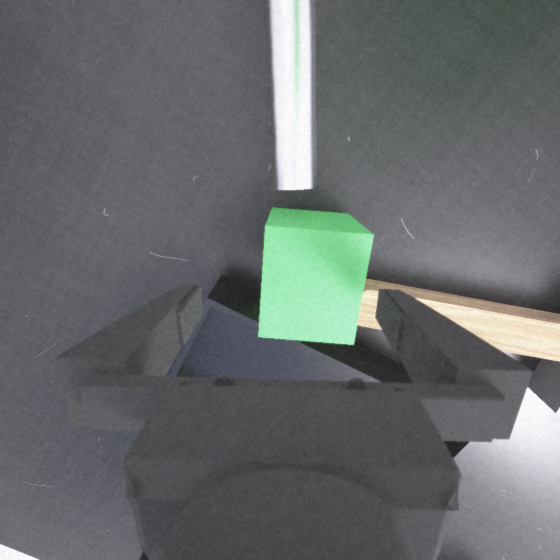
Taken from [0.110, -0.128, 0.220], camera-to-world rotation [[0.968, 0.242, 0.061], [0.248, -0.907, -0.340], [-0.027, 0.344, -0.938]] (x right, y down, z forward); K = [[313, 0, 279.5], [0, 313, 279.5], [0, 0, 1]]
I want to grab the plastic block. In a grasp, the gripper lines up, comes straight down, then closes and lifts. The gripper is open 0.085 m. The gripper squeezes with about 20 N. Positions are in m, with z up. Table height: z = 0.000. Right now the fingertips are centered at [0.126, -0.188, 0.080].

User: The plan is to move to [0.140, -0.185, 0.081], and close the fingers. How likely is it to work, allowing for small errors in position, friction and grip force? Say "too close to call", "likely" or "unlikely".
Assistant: unlikely

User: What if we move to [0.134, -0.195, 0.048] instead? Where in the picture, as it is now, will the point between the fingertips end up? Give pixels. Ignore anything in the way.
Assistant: [299, 292]

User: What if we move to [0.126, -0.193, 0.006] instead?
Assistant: [287, 264]

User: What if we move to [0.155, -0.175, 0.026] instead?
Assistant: [338, 259]

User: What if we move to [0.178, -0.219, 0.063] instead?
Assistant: [362, 356]
